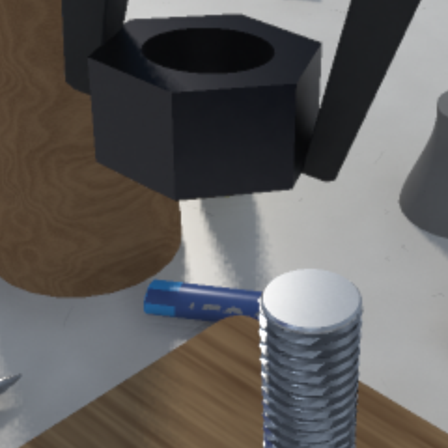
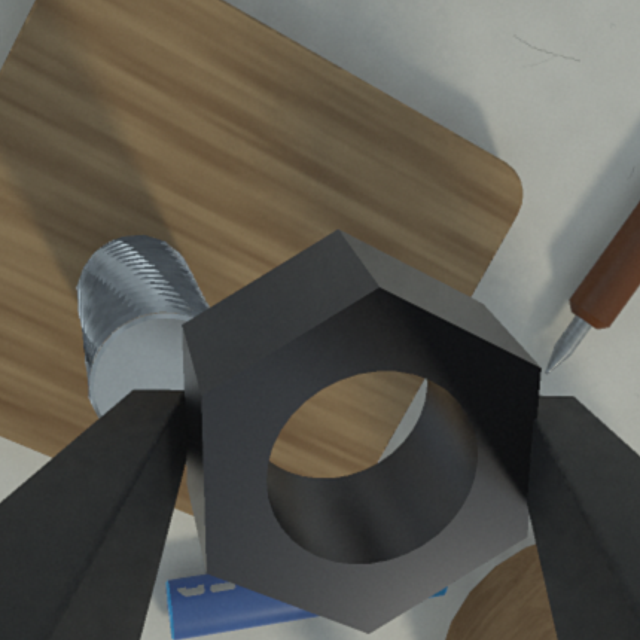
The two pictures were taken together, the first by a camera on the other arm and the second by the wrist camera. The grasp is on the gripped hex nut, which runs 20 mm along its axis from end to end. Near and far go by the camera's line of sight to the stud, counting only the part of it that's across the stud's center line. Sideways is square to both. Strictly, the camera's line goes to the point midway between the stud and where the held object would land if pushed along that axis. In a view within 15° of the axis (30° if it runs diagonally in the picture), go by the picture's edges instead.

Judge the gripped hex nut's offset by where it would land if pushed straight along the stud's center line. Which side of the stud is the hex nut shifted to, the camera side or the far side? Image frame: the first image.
The camera side, 5.7 mm.
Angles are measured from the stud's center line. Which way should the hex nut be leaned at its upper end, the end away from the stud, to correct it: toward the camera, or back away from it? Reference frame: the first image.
Toward the camera
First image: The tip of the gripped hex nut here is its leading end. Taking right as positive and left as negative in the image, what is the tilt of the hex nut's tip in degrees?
-2.0°
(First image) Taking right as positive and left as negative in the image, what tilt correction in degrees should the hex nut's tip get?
2.0°
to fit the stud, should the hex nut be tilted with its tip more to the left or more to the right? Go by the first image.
right
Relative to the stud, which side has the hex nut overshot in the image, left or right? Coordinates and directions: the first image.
Left
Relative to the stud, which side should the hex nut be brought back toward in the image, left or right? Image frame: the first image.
Right
